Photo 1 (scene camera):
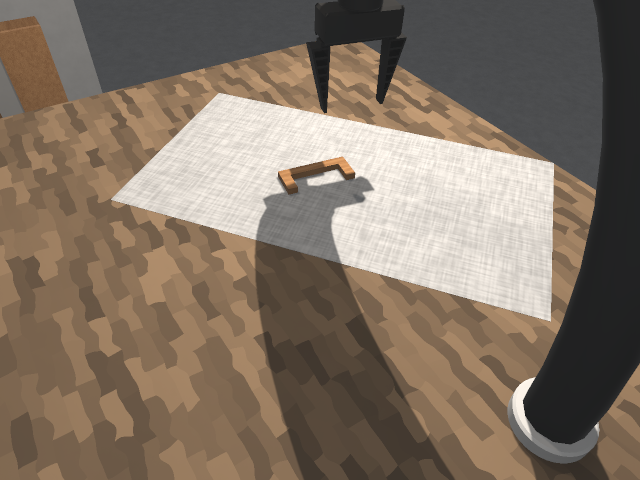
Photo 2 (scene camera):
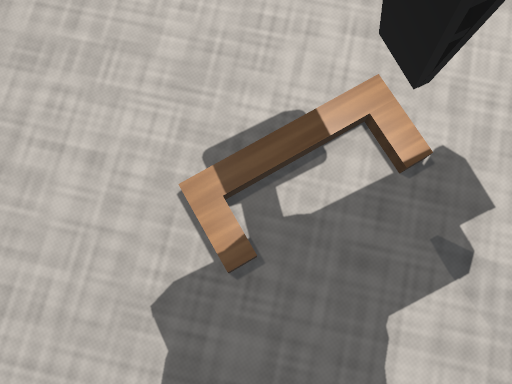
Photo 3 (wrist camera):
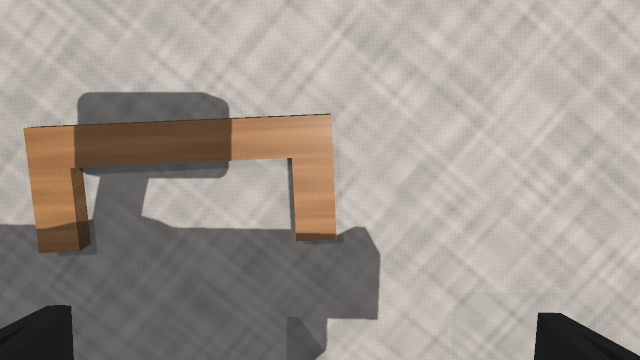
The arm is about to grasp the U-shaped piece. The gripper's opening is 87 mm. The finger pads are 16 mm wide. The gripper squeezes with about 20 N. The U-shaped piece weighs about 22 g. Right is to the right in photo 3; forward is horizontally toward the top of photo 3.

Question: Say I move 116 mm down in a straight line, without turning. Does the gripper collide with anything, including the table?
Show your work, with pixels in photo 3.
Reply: Path of the gripper's tip: (305, 350) to (308, 215)
Height above the table: 134 mm to 18 mm
Nothing is in the way.
Answer: No
